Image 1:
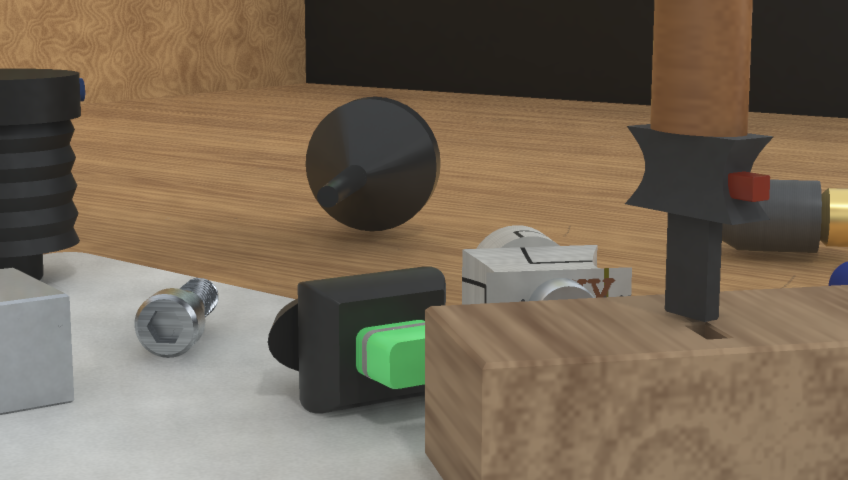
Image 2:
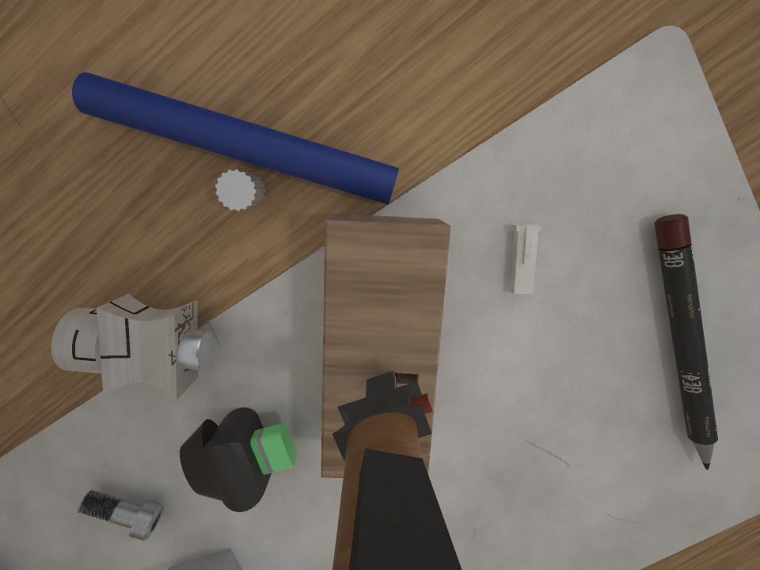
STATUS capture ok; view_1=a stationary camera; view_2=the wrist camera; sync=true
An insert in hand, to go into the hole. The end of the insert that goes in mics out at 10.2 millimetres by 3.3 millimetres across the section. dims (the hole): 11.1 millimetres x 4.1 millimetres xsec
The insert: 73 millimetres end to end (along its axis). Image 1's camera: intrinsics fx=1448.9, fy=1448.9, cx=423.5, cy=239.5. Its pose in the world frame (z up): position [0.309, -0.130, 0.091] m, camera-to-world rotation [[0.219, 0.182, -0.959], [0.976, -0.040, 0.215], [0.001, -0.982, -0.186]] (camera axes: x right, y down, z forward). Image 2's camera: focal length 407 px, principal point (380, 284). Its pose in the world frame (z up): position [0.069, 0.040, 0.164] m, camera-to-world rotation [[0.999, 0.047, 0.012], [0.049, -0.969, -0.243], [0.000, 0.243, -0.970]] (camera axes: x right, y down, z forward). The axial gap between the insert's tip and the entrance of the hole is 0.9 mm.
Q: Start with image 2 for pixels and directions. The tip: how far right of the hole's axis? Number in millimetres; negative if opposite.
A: -7.4
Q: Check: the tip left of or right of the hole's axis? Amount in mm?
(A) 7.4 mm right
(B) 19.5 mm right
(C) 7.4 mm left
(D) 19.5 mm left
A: C
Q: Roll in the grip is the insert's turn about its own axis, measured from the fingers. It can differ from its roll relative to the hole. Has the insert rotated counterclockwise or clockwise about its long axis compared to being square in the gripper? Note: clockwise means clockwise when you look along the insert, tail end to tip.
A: Counterclockwise
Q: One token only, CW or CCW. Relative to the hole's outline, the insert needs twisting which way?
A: CW
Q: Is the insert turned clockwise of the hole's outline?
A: No.
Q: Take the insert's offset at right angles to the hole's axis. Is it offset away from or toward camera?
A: Toward
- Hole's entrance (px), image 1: (706, 330)
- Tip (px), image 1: (691, 315)
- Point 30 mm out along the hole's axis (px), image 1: (713, 159)
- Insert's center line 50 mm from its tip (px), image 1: (701, 34)
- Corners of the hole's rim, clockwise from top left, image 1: (683, 323), (704, 322), (731, 337), (708, 338)
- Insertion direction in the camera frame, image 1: [0.00, 0.98, 0.19]
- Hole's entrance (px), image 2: (402, 379)
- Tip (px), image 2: (381, 378)
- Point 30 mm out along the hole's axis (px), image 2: (407, 427)
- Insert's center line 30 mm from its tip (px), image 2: (382, 427)
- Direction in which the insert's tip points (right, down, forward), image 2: [0.00, -0.24, 0.97]
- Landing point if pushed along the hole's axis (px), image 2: (381, 377)
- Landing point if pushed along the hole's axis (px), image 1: (691, 320)
